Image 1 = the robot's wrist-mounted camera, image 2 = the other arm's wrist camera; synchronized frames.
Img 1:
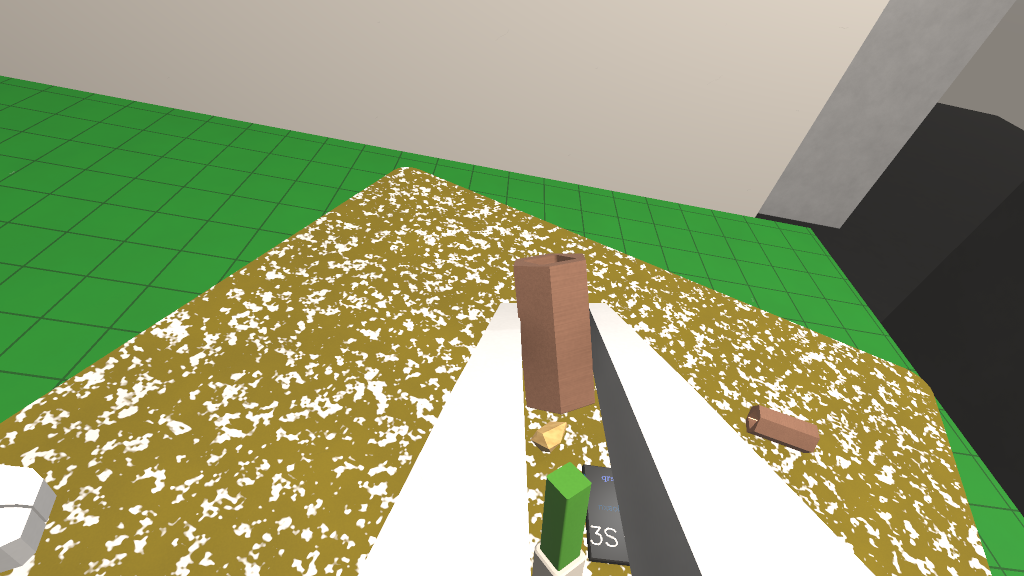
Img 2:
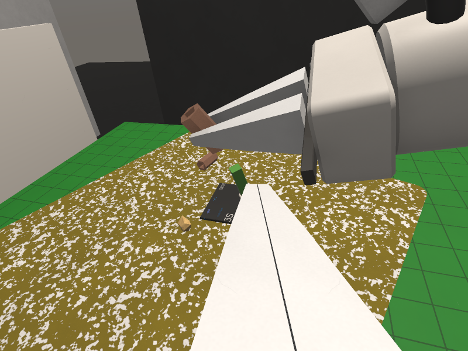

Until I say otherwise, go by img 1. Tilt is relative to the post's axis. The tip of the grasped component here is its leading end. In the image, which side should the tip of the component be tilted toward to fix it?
Left

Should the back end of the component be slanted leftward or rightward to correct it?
It should be slanted rightward.

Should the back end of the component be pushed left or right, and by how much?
Right, 9.9°

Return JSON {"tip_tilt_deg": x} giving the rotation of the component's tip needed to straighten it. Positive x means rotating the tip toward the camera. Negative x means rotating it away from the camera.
{"tip_tilt_deg": -15.6}

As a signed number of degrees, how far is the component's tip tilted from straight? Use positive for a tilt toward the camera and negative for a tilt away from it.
+15.6°

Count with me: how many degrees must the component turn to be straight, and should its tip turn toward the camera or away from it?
15.6 degrees, away from the camera.

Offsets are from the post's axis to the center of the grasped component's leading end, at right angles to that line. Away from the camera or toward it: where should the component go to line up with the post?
Toward it

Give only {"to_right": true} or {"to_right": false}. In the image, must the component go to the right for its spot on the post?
{"to_right": true}

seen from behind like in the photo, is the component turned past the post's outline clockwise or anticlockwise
clockwise

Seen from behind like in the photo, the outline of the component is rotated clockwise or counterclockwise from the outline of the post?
clockwise

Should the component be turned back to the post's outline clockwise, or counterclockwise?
counterclockwise
